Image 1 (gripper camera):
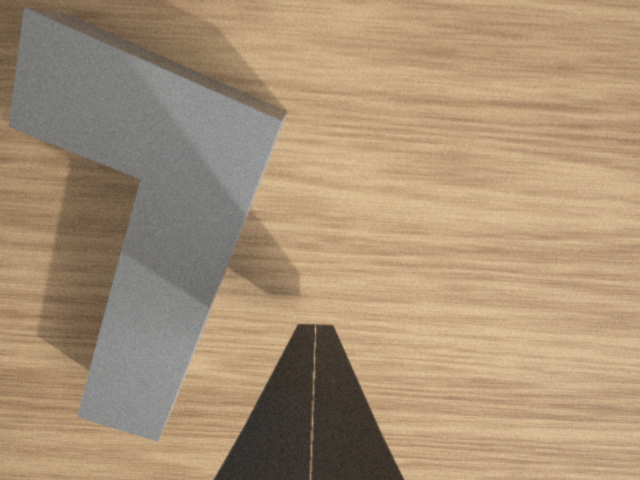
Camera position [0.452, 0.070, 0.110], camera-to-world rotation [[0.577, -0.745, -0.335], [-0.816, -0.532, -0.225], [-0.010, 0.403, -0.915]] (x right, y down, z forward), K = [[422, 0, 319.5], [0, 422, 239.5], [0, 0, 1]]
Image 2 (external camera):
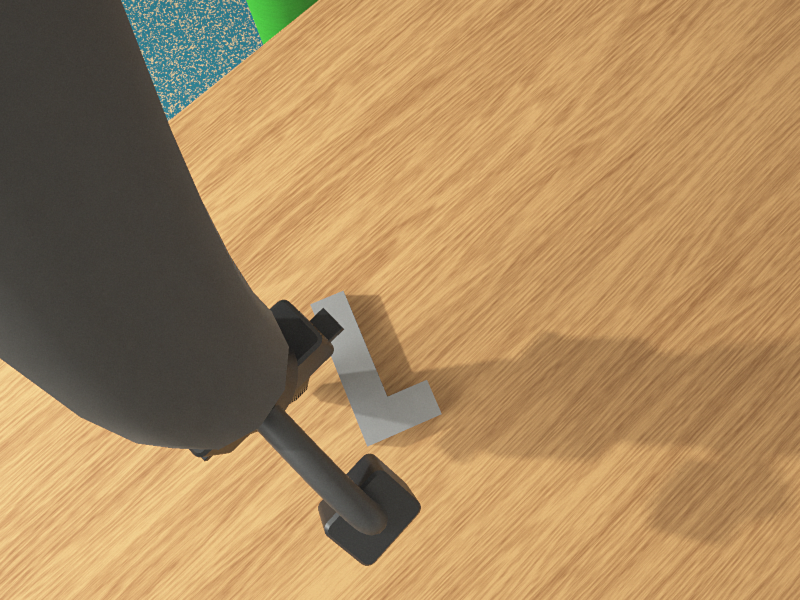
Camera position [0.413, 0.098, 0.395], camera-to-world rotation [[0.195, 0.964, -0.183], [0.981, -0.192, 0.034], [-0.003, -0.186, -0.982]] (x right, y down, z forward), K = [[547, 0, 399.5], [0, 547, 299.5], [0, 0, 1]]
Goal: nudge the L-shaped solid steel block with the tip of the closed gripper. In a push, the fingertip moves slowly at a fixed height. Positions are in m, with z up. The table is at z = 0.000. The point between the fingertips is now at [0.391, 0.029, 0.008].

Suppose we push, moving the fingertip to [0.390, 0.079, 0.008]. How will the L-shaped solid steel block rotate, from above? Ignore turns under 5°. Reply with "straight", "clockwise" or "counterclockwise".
straight
